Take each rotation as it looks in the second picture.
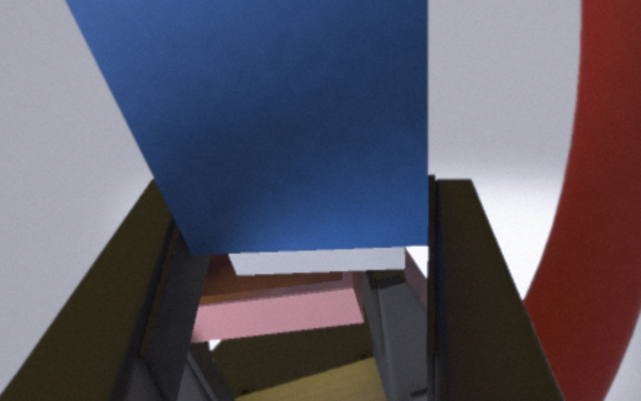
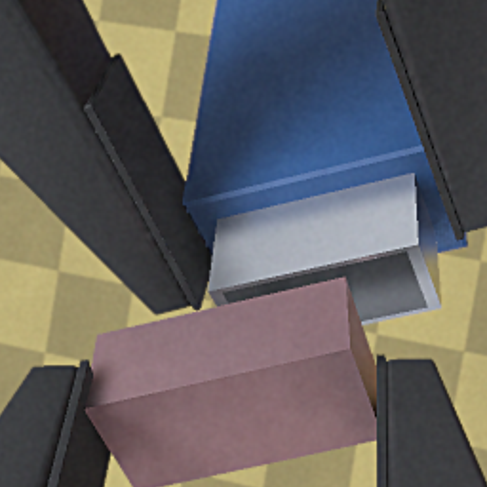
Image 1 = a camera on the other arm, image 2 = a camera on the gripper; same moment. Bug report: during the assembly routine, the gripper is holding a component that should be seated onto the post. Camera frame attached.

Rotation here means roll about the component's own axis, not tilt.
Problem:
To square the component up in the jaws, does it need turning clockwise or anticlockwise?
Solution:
clockwise
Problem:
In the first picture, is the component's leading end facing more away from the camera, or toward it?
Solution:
toward
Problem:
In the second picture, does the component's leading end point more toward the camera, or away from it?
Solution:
away
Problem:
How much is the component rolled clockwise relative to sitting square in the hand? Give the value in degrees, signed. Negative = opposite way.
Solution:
-12
